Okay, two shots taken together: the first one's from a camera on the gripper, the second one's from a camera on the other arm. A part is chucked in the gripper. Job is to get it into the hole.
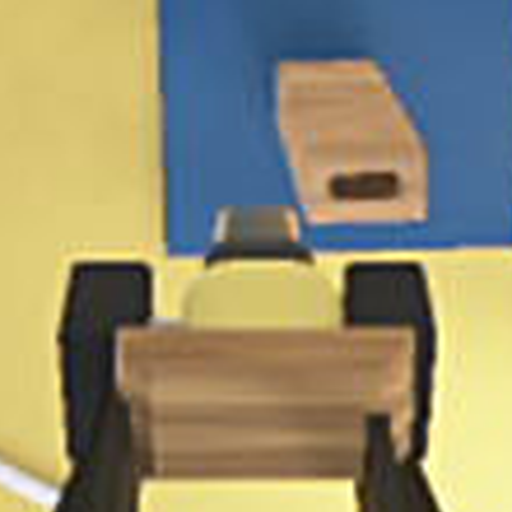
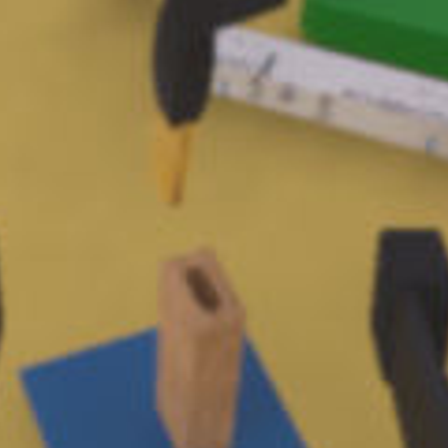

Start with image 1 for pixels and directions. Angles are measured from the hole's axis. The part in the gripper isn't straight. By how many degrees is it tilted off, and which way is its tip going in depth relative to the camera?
6.9°, tip away from the camera
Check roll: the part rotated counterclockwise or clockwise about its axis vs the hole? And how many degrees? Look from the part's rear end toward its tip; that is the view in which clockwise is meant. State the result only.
Clockwise, 0.6°
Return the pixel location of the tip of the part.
(256, 219)
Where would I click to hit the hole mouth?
(366, 187)
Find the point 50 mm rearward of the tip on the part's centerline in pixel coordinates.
(261, 323)
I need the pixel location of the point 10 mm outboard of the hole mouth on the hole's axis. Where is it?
(375, 209)
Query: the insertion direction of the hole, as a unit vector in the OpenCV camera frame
[-0.07, -0.40, 0.91]
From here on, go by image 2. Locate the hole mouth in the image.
(202, 286)
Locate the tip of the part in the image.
(166, 188)
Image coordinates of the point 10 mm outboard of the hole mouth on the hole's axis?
(204, 256)
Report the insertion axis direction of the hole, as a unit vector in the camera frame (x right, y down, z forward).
[-0.03, 0.62, 0.78]
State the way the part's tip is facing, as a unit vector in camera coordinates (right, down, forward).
[-0.10, 0.69, 0.71]
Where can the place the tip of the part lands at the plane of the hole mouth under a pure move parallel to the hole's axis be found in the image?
(166, 223)
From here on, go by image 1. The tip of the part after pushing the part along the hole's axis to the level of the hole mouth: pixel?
(251, 195)
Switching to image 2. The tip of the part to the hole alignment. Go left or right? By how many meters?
Right, 0.008 m
